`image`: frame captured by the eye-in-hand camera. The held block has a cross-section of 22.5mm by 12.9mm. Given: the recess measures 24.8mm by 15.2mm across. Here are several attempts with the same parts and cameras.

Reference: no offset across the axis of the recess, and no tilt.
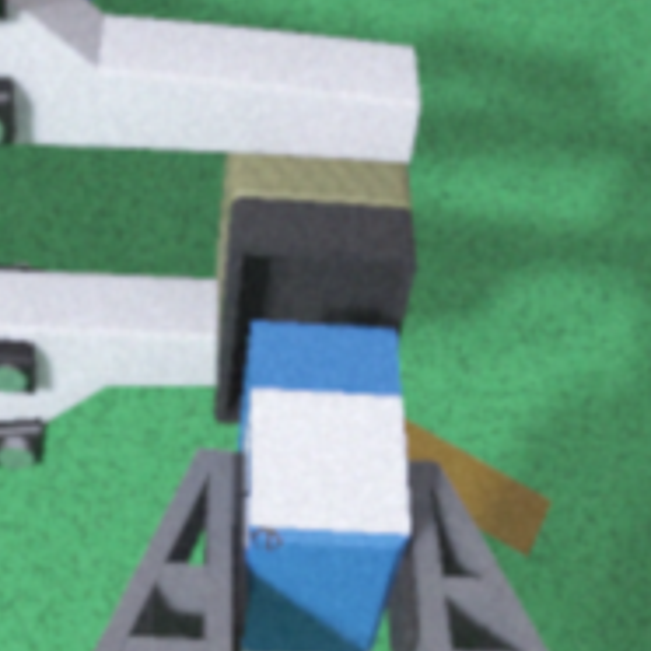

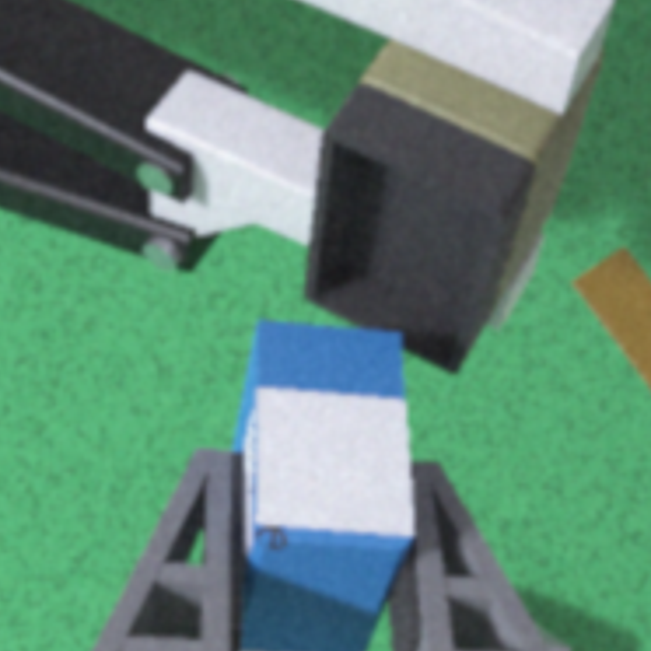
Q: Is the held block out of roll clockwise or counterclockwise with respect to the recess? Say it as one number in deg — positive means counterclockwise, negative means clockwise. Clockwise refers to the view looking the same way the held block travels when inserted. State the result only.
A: -3
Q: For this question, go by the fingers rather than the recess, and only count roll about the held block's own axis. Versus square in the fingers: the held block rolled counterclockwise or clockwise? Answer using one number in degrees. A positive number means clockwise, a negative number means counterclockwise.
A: 3
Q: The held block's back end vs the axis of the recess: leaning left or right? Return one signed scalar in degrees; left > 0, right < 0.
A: -26
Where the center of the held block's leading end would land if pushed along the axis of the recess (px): [358, 321]

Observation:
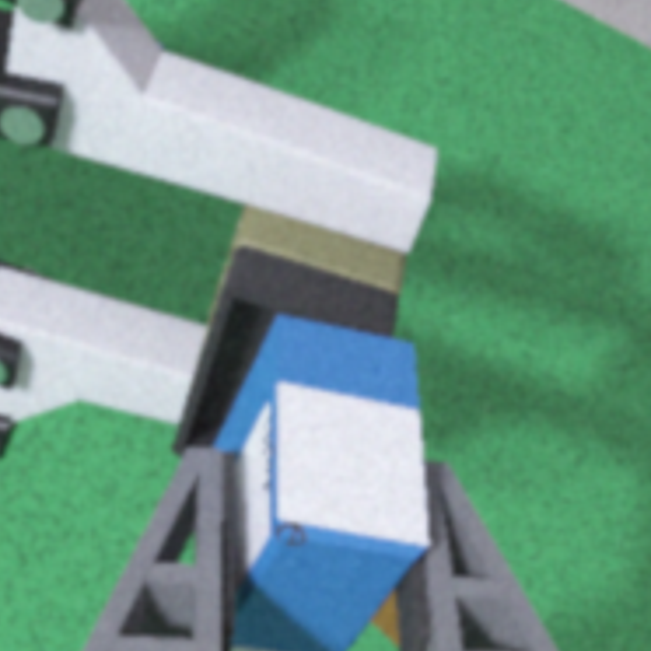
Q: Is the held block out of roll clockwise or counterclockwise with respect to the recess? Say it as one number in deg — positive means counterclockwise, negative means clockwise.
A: -3
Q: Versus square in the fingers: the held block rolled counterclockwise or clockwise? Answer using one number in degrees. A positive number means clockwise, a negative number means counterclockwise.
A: 13
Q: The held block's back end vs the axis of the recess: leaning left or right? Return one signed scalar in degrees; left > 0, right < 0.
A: -10
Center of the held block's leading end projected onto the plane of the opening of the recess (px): [317, 344]

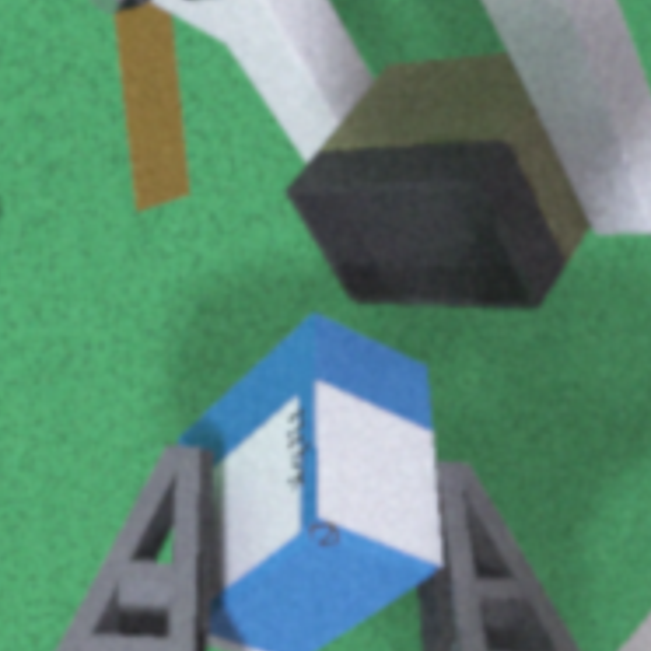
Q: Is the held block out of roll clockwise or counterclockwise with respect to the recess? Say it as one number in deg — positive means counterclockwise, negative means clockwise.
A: 23
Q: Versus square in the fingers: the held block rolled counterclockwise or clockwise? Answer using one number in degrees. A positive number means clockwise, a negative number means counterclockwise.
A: 30
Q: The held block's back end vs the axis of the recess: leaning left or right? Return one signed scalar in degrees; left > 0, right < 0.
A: -28
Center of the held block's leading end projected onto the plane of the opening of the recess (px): [422, 225]

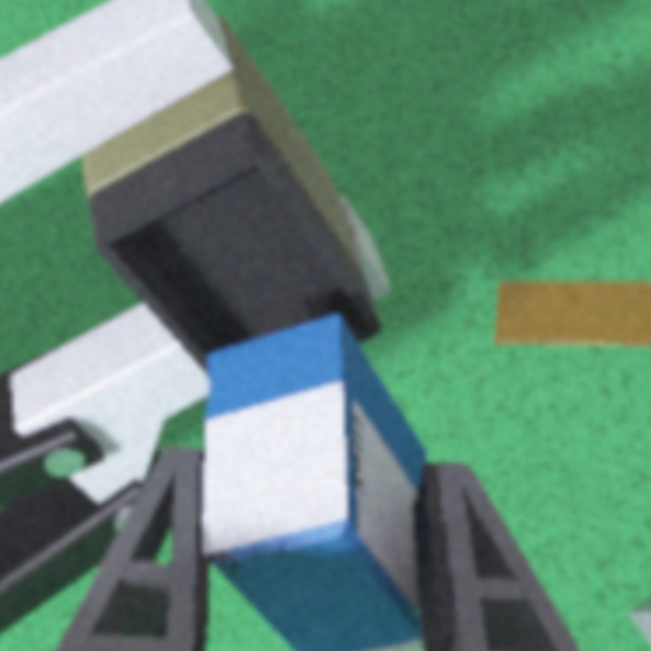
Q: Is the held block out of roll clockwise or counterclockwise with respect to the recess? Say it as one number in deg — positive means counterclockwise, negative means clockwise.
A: -2
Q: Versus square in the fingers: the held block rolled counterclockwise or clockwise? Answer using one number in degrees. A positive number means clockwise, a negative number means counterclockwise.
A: -30
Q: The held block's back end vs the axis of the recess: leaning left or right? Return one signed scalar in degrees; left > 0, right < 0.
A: 11
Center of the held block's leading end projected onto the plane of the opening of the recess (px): [309, 350]
